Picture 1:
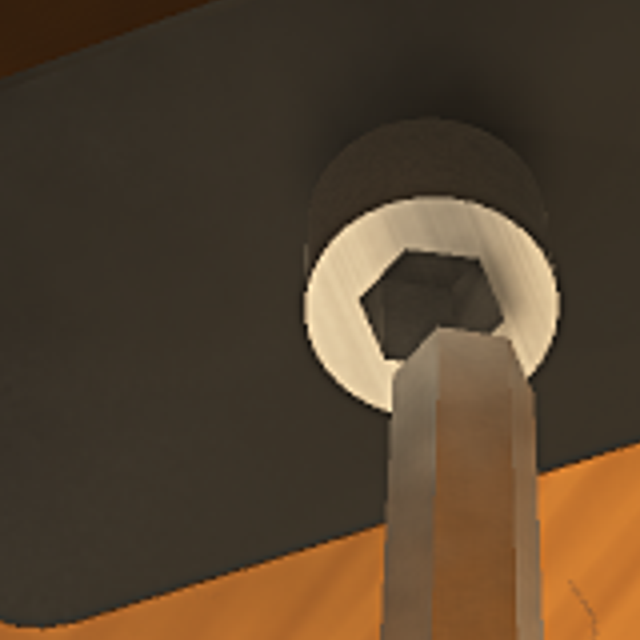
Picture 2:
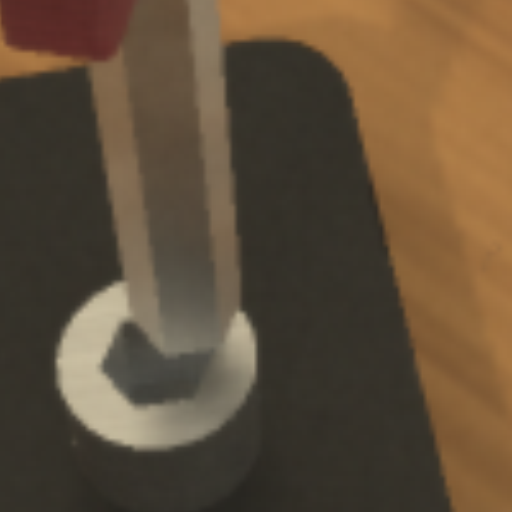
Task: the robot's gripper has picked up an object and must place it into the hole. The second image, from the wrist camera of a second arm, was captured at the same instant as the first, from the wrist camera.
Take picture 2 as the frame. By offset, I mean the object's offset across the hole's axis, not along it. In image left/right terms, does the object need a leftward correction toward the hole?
Yes

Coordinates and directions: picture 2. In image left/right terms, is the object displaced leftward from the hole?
No

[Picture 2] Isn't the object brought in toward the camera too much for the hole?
No

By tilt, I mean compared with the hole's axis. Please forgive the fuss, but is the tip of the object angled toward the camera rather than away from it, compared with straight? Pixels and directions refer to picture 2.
No

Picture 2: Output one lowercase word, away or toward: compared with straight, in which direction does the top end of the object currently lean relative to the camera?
toward
